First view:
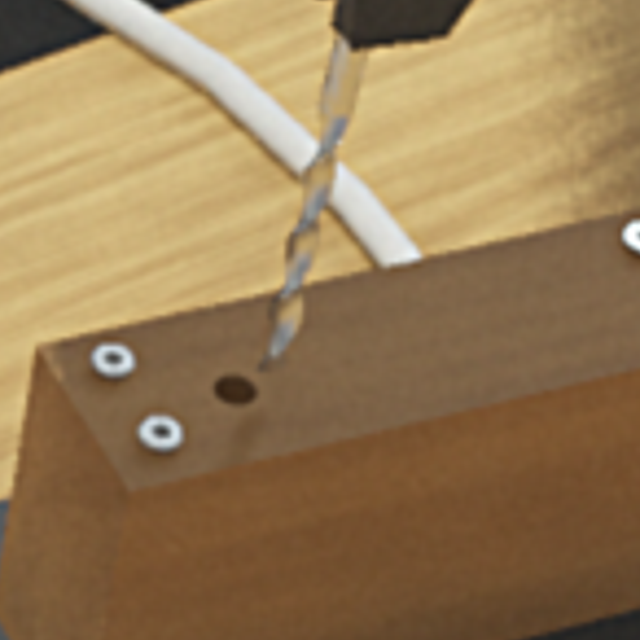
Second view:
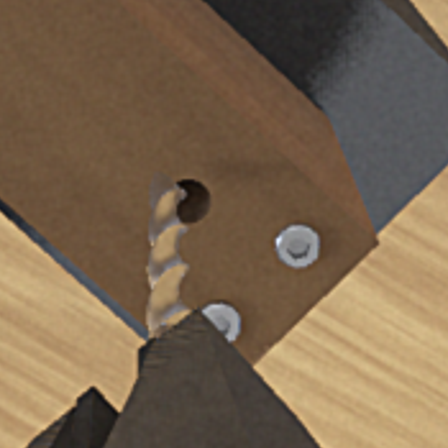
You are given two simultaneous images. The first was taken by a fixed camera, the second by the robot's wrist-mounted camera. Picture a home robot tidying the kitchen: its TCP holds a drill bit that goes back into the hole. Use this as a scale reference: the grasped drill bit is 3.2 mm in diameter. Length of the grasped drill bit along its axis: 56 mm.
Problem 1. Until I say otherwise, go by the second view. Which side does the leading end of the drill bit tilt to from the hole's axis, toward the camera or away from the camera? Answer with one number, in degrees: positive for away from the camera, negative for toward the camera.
1.4
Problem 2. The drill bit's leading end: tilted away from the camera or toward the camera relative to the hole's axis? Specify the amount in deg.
1.4 degrees away
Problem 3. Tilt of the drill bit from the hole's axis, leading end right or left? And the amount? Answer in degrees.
0.5 degrees right
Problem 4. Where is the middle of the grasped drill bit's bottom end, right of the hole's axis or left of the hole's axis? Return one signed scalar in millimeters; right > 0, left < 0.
-2
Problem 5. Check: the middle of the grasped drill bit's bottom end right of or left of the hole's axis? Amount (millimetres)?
2 mm left
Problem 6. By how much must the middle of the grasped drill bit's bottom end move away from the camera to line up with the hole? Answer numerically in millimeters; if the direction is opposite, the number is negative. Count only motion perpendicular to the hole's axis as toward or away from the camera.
3
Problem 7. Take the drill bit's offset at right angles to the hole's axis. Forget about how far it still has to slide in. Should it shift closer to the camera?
No
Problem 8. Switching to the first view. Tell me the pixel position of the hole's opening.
[235, 390]
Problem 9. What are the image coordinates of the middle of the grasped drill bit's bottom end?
[270, 366]
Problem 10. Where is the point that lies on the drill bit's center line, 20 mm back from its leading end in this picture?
[312, 203]
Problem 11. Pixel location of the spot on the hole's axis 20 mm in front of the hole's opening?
[269, 228]
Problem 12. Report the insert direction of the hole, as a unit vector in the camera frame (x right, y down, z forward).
[-0.10, 0.71, 0.70]
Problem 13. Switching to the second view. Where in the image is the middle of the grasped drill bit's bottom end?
[167, 186]
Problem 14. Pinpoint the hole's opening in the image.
[188, 201]
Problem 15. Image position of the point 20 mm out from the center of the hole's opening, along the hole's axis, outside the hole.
[196, 299]
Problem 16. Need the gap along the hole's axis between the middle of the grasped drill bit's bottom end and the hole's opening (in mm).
3
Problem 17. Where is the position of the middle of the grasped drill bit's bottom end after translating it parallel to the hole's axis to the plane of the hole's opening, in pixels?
[166, 175]
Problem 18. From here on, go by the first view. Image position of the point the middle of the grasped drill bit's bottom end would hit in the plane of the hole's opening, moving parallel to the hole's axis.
[266, 386]
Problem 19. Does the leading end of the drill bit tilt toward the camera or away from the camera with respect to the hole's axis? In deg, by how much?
0.3 degrees toward
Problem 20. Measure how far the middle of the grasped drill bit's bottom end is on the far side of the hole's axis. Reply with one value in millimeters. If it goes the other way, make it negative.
1
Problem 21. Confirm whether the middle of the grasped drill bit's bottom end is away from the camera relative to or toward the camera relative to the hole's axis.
away
